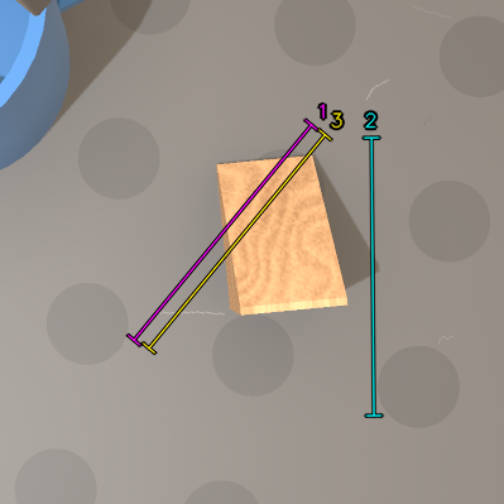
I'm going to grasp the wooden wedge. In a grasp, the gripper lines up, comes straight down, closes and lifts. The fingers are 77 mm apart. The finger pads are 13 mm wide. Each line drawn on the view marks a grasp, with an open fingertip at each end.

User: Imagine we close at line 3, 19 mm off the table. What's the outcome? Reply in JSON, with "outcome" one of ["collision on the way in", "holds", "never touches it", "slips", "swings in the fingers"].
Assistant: {"outcome": "slips"}
